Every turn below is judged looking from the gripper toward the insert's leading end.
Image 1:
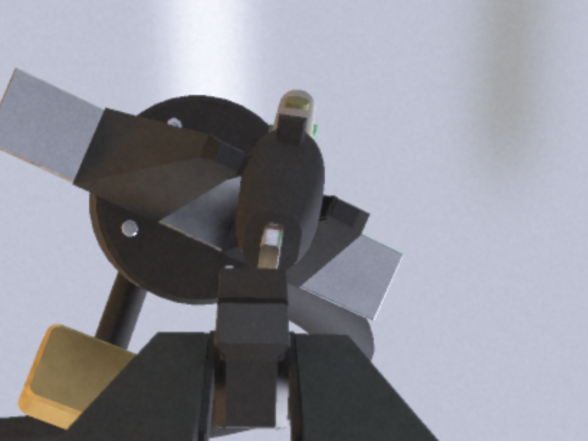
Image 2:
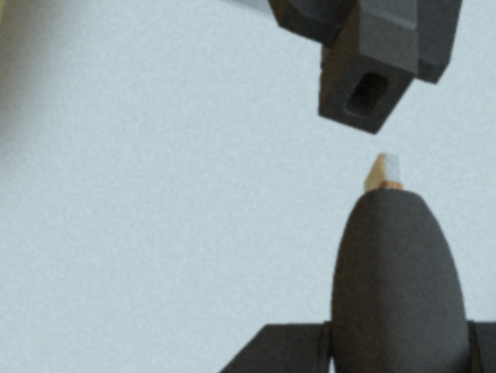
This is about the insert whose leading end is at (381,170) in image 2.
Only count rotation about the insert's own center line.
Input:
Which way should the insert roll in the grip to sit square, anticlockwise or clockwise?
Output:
anticlockwise
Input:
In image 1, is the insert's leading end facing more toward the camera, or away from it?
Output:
toward
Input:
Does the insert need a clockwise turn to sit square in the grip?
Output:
no
